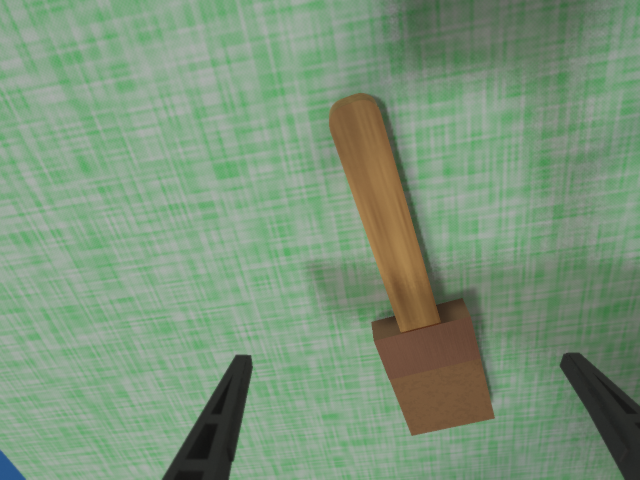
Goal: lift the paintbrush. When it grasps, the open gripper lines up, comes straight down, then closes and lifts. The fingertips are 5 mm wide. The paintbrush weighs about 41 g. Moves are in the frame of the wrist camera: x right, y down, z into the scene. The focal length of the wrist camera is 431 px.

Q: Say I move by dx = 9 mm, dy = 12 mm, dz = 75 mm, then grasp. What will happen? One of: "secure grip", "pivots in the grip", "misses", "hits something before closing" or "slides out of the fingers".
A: secure grip

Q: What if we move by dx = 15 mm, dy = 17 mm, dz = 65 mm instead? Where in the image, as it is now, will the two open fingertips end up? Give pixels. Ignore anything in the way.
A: (308, 357) and (512, 355)

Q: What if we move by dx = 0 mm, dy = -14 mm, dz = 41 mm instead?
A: (268, 295) and (501, 292)
